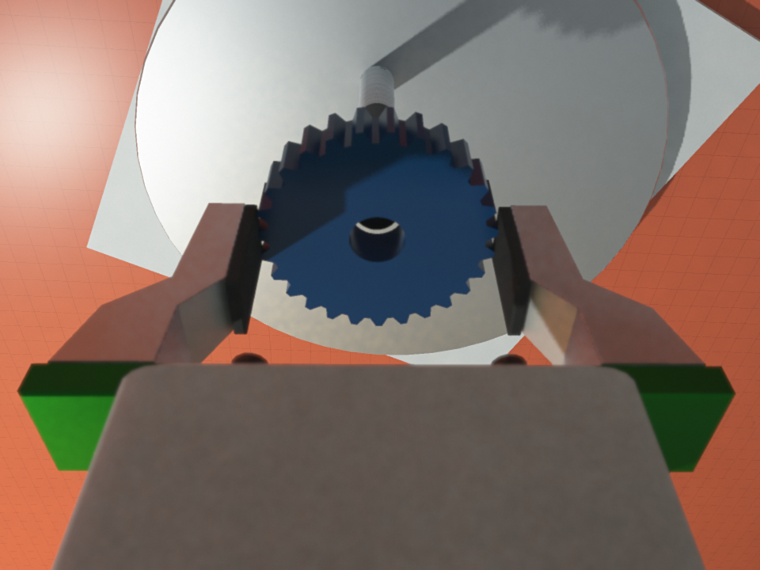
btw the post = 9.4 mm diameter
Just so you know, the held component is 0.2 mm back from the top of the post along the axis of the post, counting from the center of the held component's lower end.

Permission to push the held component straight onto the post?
Yes. It's lined up and straight, so push it straight on.
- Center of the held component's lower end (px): [377, 211]
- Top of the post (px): [376, 211]
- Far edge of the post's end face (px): [376, 230]
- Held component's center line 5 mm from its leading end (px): [377, 226]
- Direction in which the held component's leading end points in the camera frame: [-0.01, -0.65, 0.76]
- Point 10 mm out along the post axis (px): [376, 240]
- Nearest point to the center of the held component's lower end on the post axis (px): [376, 212]
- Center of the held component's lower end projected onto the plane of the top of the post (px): [377, 211]
